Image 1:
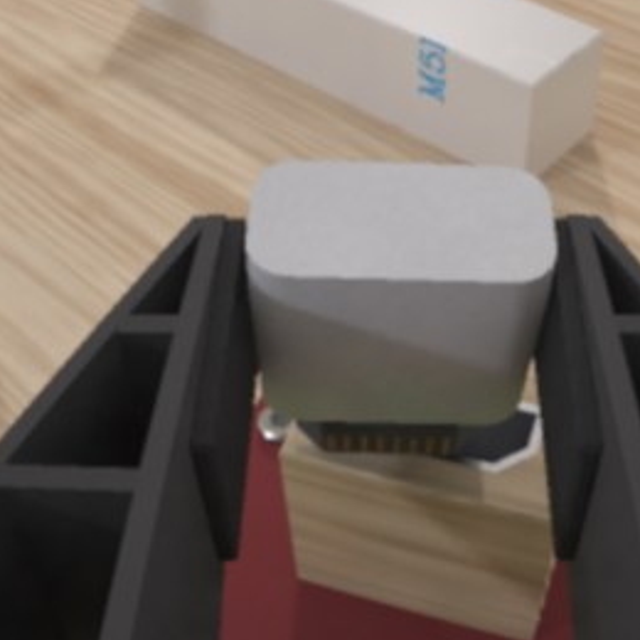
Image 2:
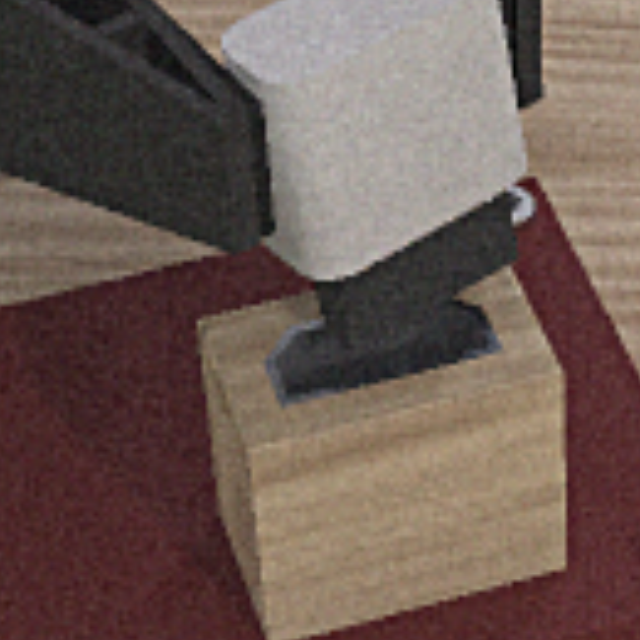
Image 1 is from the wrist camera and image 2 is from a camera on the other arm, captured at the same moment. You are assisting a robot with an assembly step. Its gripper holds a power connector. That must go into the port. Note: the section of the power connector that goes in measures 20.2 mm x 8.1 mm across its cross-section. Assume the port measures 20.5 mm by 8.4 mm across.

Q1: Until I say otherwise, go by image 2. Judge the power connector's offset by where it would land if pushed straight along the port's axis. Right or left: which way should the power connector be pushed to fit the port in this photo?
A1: It should be pushed to the left.

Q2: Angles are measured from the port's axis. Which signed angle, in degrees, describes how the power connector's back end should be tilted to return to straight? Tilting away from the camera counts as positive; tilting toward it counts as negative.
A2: -5°

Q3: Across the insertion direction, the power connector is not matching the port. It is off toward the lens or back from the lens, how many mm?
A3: Back from the lens, 5 mm.

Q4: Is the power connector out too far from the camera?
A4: Yes

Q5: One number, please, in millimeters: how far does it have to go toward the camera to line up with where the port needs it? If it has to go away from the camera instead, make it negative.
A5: +5 mm

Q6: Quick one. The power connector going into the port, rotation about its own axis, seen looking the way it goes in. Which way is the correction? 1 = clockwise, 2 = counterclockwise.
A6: 1

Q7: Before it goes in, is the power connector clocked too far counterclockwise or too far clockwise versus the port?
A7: counterclockwise

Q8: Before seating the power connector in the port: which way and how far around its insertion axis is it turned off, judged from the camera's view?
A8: counterclockwise 18°

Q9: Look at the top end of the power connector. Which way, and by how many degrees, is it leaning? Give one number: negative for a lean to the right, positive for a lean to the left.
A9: +6°

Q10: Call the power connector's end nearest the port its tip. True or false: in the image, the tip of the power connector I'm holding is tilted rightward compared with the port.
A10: True
